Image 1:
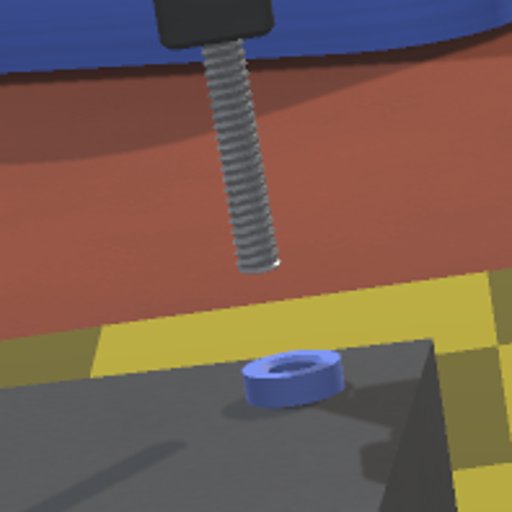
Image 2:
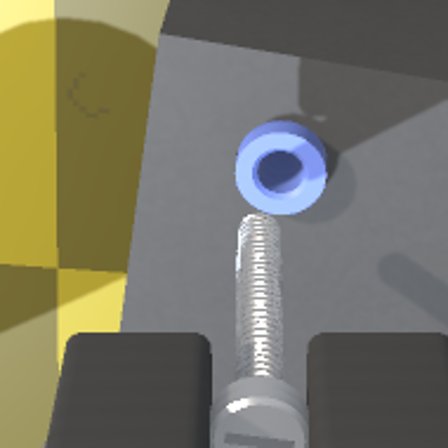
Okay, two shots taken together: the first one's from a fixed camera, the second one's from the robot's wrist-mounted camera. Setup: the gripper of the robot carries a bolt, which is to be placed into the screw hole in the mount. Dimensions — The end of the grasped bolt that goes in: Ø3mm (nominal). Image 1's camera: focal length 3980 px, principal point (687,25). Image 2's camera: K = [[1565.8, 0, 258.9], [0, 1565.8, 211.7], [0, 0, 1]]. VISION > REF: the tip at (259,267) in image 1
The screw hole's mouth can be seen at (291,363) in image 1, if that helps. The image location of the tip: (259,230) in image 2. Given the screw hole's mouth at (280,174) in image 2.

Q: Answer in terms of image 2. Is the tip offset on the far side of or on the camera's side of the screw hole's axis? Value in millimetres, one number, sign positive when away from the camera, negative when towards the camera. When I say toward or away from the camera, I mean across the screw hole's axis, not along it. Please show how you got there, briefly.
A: Image 2: tip at (259,230), screw hole at (280,174)
Image 1: tip at (259,267), screw hole at (291,363)
Let g be the gap along the axis, d the offset away from image 2's camera, and s the offset to the right in image 2
s ≈ -1.1 mm
In image 2 it looks 4.0 mm out along the axis: 0.44 g + 0.9 d + 0.01 s = 4.0
In image 1 it looks 6.7 mm out along the axis: 0.97 g + 0.03 d - 0.25 s = 6.7
Solving: g = 6.6 mm, d = 1.2 mm
=> 1.2
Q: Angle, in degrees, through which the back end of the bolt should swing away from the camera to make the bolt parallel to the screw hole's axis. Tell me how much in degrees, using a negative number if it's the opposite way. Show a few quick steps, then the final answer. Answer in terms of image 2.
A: If it were straight, the bolt would be seen about 28° from end-on
It's seen about 29° from end-on
Its back end leans 29 - 28 = 1° away from the camera, so its tip points towards the camera
=> -1
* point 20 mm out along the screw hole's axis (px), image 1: (248,75)
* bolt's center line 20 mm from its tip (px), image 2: (259,395)
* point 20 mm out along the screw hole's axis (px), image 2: (265,315)
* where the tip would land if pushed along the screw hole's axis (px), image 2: (264,188)
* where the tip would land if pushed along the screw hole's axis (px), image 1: (273,361)
